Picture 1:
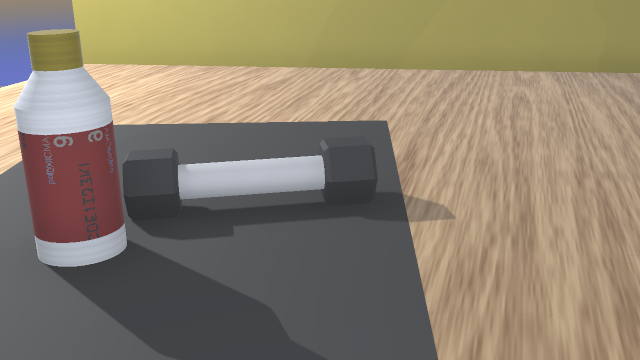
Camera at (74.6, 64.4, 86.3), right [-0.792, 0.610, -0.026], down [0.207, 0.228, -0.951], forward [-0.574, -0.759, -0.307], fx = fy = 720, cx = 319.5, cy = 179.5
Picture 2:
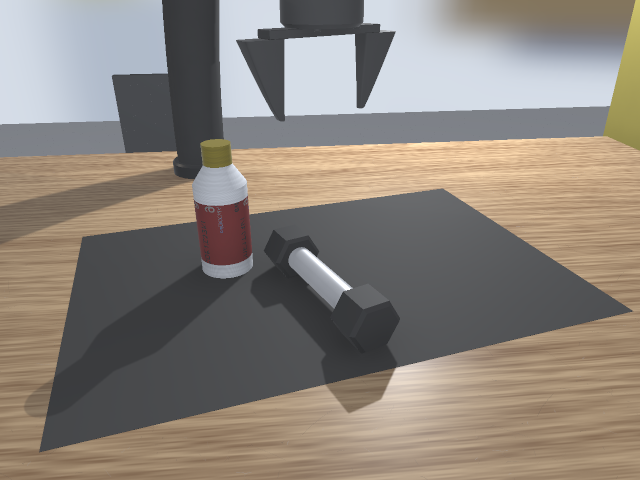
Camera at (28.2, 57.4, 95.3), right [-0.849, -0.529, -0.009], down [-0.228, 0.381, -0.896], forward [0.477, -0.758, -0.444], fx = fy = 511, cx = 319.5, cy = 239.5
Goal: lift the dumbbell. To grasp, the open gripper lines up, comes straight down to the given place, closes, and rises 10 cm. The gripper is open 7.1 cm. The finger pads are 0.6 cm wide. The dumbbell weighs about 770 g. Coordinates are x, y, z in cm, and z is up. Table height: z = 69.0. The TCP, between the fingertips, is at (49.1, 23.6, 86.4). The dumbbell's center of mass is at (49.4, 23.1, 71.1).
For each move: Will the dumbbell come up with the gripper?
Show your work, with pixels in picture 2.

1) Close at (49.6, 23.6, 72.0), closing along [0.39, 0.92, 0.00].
Open fingertips: (284, 286) and (349, 263)
Their height above the table: 3.0 cm
Way in: clear.
The fingers overlap it by 0.3 cm from their tips.
They meet a corner or a slope.
That's too steep for friction to hold.
Answer: No
